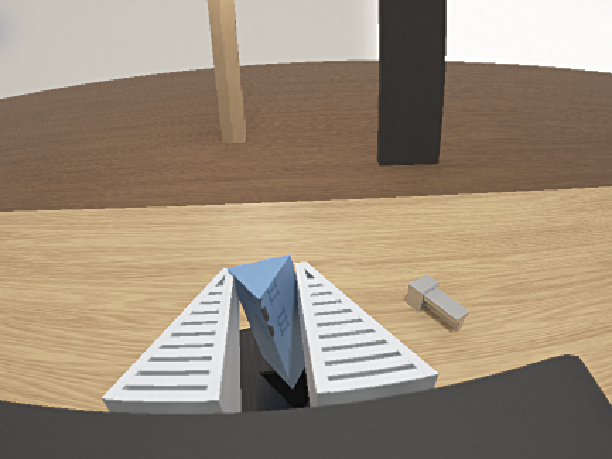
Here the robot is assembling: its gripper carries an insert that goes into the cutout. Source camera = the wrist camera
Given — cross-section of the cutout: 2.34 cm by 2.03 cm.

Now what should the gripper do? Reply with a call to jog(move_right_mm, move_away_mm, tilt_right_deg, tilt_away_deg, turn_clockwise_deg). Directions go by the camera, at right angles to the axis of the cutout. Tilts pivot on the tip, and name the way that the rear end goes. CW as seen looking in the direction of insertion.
jog(1.2, -4.9, 9, 1, -4)
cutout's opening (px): (294, 383)
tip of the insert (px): (290, 363)
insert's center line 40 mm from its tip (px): (263, 287)
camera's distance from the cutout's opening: 16.1 cm
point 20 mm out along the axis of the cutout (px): (292, 349)
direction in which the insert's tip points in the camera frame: [0.22, 0.86, 0.47]
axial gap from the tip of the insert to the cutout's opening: 6.0 mm
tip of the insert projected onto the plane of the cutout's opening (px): (290, 373)
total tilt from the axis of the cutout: 9°
